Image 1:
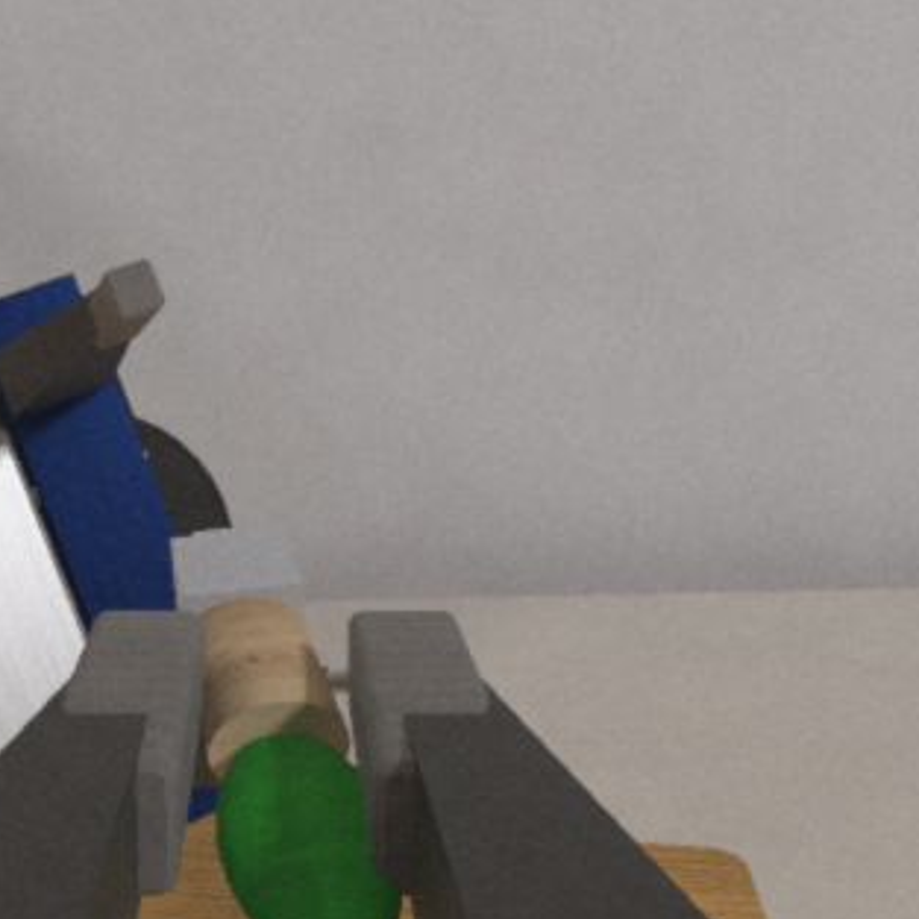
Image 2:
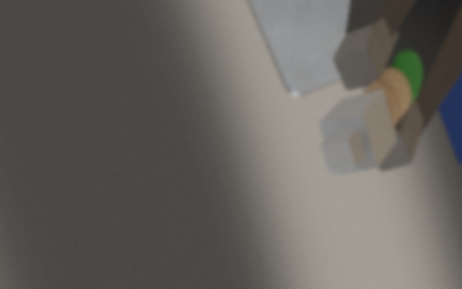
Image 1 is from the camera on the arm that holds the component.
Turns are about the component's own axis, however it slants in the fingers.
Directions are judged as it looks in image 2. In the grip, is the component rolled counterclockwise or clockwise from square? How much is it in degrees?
Clockwise, 4°
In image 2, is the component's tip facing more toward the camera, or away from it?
Toward
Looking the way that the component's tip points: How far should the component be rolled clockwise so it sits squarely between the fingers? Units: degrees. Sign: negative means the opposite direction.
+4
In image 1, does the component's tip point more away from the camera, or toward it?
Away
